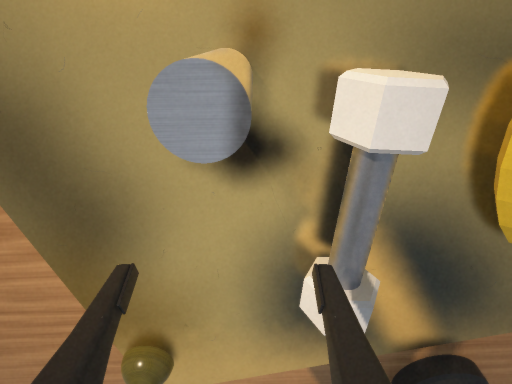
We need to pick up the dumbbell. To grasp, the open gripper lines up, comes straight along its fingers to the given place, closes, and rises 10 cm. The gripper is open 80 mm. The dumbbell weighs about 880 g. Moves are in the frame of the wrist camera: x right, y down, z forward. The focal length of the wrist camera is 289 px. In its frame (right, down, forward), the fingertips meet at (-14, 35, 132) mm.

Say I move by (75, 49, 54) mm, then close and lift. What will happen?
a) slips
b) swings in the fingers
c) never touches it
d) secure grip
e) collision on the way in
c
